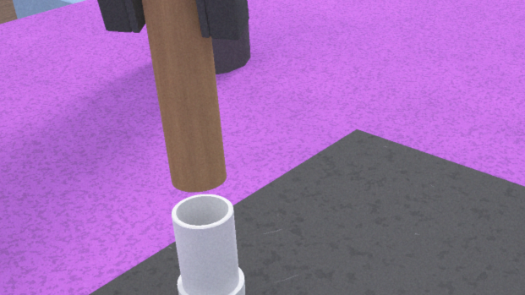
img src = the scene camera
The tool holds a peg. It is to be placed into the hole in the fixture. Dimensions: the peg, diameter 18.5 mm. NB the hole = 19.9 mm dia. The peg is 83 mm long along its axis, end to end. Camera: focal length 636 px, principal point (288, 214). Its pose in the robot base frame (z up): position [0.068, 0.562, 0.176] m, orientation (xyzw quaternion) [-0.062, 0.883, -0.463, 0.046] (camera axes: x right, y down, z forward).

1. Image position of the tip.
(199, 178)

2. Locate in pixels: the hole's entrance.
(202, 210)

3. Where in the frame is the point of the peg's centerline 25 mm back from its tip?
(189, 109)

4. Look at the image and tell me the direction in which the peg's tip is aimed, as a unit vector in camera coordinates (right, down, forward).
[0.05, 0.85, 0.53]

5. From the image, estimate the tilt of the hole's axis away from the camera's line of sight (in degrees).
56

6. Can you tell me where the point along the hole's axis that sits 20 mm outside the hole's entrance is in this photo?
(196, 164)

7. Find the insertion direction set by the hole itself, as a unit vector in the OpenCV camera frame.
[0.02, 0.82, 0.57]

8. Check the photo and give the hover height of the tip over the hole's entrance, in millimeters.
23.3

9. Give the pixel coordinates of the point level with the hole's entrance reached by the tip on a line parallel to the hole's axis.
(206, 234)

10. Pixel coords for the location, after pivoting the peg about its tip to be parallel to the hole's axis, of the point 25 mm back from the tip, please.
(191, 110)

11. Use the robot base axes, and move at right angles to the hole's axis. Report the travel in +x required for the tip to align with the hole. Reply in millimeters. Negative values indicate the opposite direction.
5.4

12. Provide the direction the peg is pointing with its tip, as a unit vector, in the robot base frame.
[-0.03, 0.04, -1.00]

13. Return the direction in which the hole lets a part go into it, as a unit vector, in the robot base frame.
[0.00, 0.00, -1.00]

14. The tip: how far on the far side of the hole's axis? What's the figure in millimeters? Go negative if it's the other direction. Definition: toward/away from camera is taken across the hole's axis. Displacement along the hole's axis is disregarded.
-15.9

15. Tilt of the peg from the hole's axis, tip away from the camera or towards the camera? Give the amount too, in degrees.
3 degrees towards

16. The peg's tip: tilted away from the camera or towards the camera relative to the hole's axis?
Towards
